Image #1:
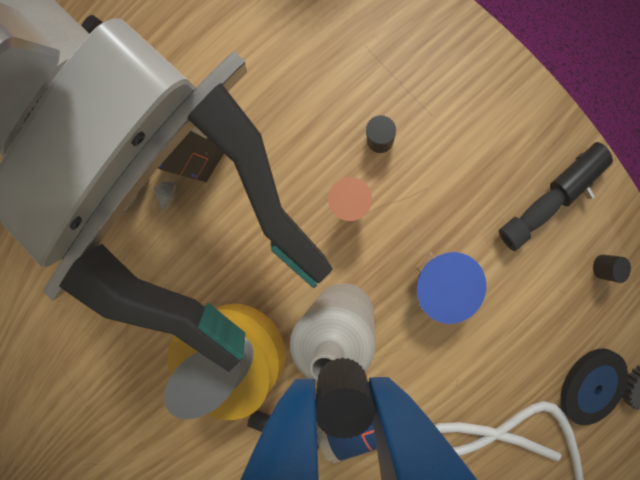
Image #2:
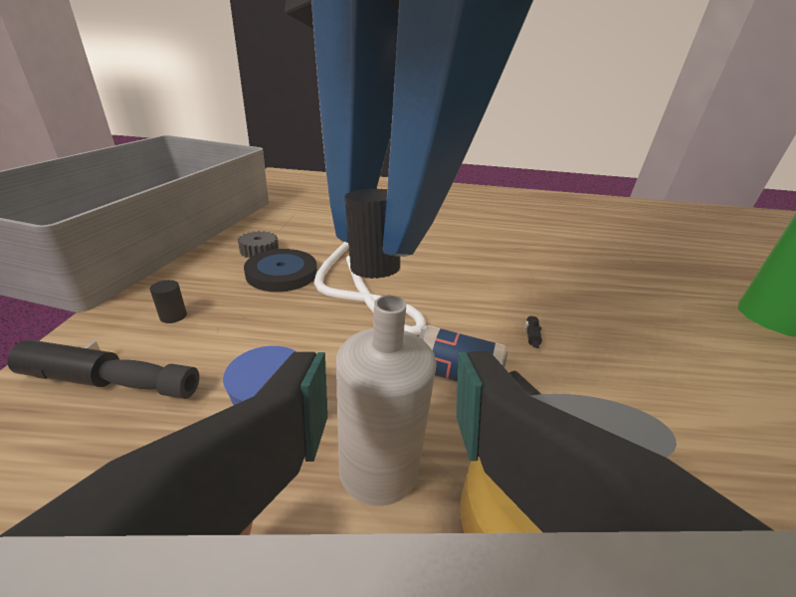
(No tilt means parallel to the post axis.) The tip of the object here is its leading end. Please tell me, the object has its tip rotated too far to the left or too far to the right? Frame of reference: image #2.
Too far to the right.
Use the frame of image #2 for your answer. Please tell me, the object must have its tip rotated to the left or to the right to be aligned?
To the left.
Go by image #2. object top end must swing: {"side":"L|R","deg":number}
{"side":"R","deg":4.9}
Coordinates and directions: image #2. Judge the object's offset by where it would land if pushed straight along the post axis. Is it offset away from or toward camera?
Away
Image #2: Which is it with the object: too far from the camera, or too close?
Too far from the camera, 4.6 mm.
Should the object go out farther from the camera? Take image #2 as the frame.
No
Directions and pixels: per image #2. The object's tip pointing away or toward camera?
toward
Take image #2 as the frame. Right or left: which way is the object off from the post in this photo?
It's off to the left.
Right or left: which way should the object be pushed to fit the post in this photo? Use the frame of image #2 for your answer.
It should be pushed to the right.
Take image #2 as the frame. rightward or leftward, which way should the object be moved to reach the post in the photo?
rightward
